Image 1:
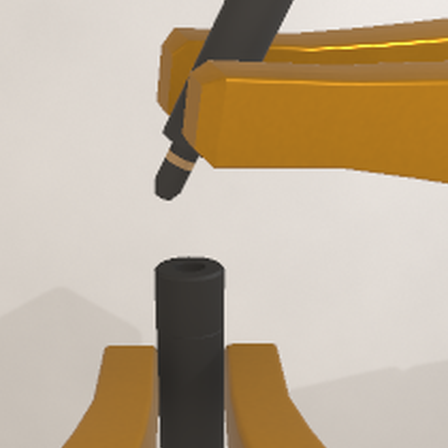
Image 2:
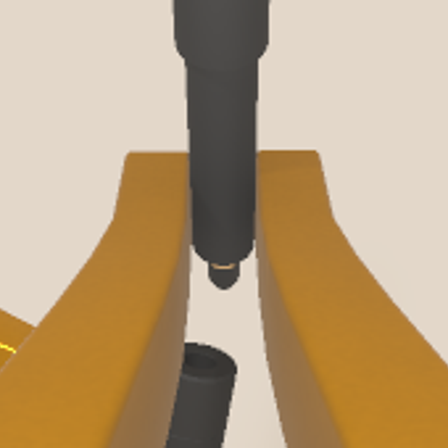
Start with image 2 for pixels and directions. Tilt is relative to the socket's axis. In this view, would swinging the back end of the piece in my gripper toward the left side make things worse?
Yes
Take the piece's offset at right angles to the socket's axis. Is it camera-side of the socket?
No.
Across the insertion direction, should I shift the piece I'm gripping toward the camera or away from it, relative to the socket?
I should shift it toward the camera.
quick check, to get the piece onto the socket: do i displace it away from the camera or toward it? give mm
toward the camera, 3.1 mm
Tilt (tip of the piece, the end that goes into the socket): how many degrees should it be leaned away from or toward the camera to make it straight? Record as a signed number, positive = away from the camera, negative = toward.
-27°
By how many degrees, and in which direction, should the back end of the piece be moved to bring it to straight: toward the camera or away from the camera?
27°, away from the camera
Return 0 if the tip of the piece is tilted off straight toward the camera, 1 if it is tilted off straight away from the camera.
1
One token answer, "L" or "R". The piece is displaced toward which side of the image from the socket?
R
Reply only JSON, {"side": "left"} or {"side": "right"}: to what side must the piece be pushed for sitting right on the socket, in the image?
{"side": "left"}
